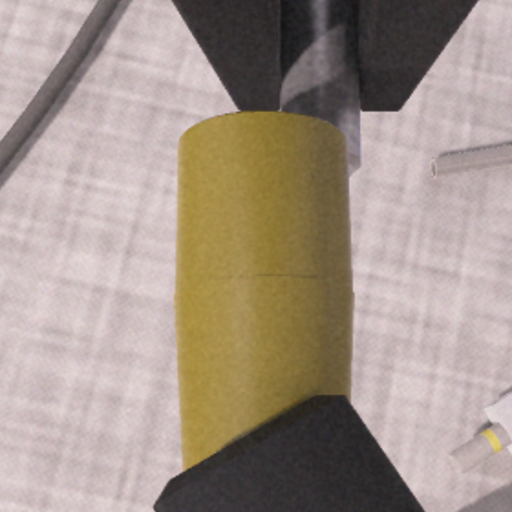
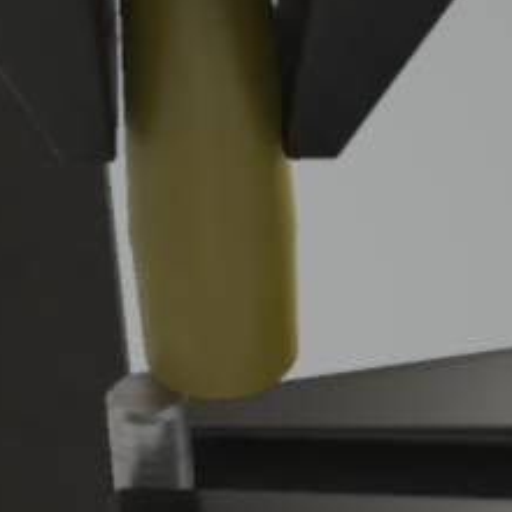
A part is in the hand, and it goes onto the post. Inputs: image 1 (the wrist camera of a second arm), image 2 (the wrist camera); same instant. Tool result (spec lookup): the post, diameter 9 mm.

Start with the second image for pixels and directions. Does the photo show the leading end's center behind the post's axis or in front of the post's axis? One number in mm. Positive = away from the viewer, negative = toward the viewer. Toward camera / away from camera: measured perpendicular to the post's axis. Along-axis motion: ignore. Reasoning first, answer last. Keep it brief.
The second image: leading end at x=221, y=350, post at x=147, y=392
The first image: leading end at x=263, y=144, post at x=321, y=171
Let g be the gap along the axis, d the offset away from the second image's camera, and s the offset to the right in the second image
s ≈ 8.3 mm
In the second image it looks 4.0 mm out along the axis: 0.78 g + 0.63 d - 0.03 s = 4.0
In the first image it looks -5.8 mm across the axis (right is positive): -1.0 d + 0.03 s = -5.8
Solving: g = 0.6 mm, d = 6.0 mm
=> +6.0
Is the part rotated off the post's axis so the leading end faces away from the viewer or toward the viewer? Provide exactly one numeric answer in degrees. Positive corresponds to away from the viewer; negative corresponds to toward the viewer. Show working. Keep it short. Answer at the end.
If it were straight, the part would be seen about 53° from end-on
It's seen about 52° from end-on
Its rear end leans 53 - 52 = 1° toward the viewer, so its leading end points away from the viewer
=> +1
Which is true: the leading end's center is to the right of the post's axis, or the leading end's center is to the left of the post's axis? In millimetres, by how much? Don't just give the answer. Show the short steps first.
Leading end at x=221, y=350, post at x=147, y=392
Gap along the axis ≈ 0.5 mm
Pushed straight on, it lands at x=221, y=354
Its miss has a component of 76.2 px to the right
Scale that way ≈ 9.14 px/mm
Offset = 76.2 / 9.14 = 8.3 mm
=> 8.3 mm right
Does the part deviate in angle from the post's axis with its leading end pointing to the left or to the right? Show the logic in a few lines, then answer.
Leading end at x=221, y=350
30 mm back along its center line: x=203, y=103
If it were straight, that would be at x=216, y=100
The difference has a component of 12.9 px to the left
At about 10.42 px/mm, that's 12.9 / 10.42 = 1.2 mm
Its rear end leans asin(1.2 / 30) = 2° that way, so its leading end points to the right
=> Right
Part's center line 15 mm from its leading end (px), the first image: x=264, y=288
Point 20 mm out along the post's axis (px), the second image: x=135, y=231
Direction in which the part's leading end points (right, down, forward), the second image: [0.09, 0.81, 0.59]
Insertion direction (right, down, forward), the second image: [0.04, 0.82, 0.57]
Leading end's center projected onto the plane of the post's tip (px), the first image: x=263, y=139
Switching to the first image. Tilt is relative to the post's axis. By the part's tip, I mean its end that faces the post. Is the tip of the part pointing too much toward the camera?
Yes
